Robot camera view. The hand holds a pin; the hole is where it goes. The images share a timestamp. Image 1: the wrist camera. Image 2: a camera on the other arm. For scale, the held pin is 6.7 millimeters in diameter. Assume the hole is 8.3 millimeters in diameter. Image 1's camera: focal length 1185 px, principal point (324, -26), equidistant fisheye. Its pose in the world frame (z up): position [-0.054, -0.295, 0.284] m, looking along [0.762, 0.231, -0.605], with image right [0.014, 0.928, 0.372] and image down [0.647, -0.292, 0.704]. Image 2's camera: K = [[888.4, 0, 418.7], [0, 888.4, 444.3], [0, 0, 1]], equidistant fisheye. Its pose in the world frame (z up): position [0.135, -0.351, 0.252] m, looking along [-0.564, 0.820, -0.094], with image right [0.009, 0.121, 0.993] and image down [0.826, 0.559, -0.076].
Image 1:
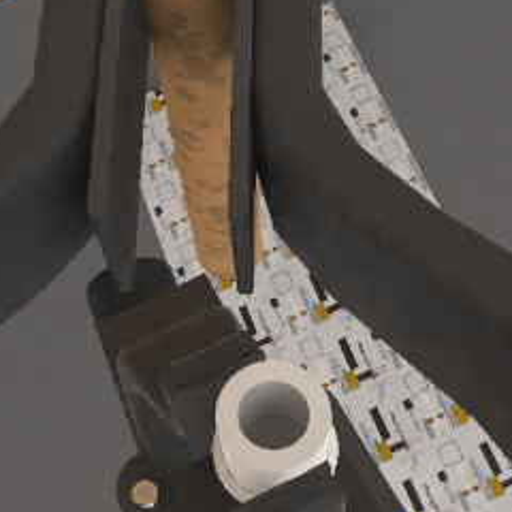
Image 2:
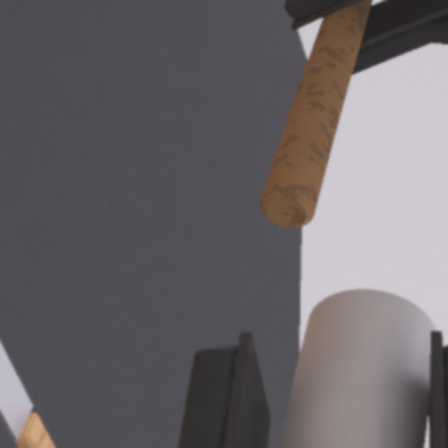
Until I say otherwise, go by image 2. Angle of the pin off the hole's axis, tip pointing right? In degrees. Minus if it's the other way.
+1

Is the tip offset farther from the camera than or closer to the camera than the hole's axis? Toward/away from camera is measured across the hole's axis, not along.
Farther

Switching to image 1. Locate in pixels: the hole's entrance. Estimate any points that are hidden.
(273, 415)

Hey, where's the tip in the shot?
(229, 252)

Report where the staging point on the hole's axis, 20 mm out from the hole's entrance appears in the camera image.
(271, 369)

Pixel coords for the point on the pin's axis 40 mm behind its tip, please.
(200, 50)

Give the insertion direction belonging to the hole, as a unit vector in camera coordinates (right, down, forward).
[-0.03, 0.56, 0.83]

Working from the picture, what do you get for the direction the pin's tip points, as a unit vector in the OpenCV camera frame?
[-0.02, 0.57, 0.82]

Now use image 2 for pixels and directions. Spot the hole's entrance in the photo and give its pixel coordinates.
(372, 334)

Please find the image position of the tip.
(286, 212)

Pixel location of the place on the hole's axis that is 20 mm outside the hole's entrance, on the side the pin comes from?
(396, 203)

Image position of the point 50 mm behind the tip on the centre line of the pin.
(348, 9)

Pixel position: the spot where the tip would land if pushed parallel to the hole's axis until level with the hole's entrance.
(248, 339)

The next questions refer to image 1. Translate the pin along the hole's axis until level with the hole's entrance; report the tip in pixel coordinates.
(237, 311)

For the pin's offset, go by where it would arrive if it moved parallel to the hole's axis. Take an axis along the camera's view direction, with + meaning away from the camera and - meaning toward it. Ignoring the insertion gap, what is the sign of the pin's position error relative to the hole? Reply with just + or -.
+

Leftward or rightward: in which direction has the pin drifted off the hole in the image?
Leftward

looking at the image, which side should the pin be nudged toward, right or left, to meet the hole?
right
